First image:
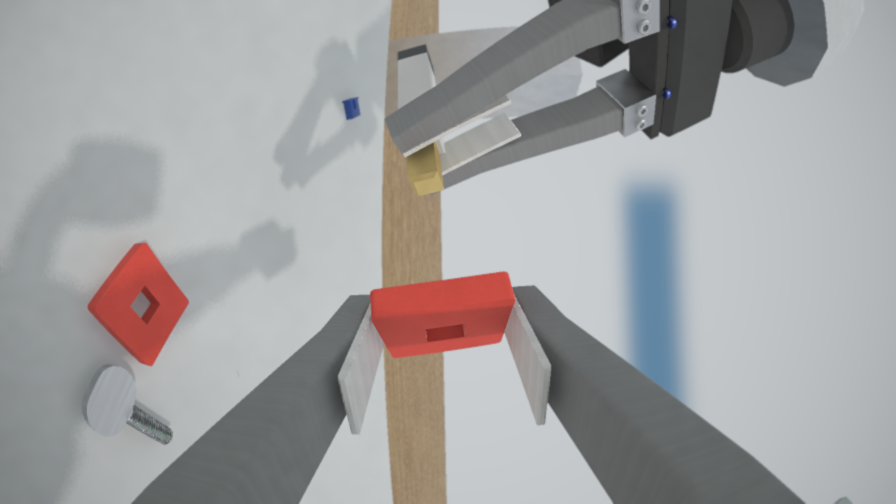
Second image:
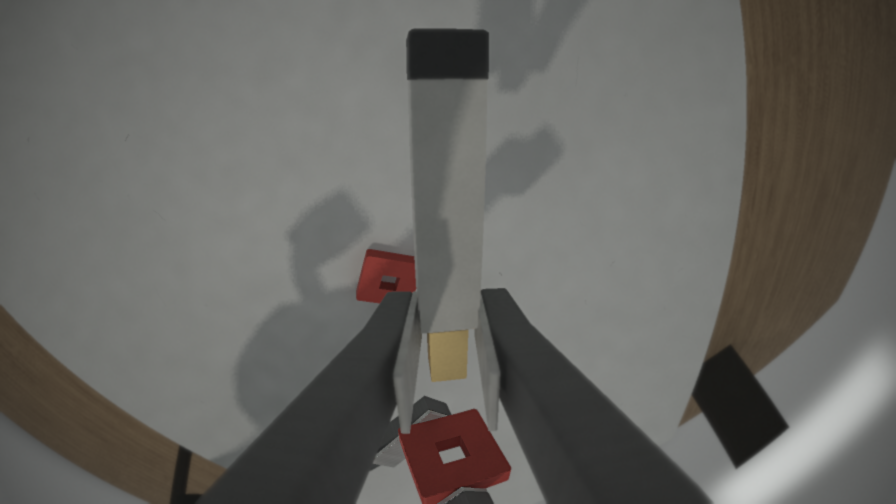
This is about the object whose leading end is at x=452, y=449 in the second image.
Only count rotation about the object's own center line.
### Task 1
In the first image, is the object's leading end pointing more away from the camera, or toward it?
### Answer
Away
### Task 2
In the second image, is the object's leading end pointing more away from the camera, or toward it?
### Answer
Toward
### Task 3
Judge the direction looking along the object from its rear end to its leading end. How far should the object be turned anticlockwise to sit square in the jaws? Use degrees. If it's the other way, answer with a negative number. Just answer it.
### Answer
0
